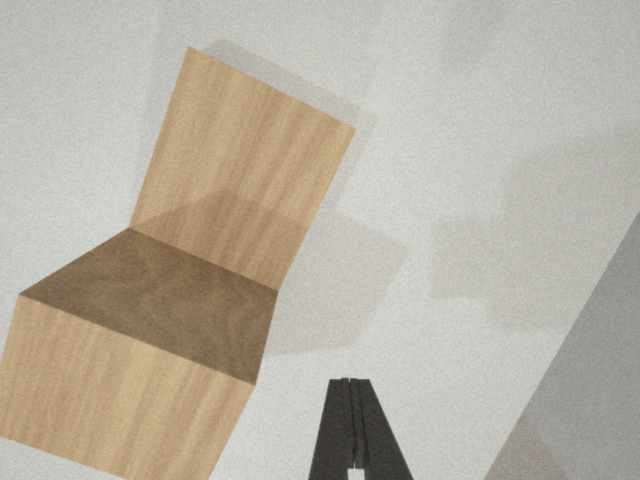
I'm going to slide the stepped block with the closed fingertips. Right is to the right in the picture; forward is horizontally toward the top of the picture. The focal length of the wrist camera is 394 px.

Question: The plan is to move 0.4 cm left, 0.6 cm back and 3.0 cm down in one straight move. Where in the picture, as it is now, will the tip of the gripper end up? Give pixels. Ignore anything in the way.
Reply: (333, 348)

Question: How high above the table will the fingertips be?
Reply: 2.2 cm

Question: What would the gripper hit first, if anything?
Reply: Nothing

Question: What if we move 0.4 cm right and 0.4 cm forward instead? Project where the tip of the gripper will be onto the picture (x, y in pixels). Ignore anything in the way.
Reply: (362, 379)

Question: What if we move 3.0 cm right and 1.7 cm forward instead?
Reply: (456, 340)

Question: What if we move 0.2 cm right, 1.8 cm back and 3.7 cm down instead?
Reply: (345, 365)
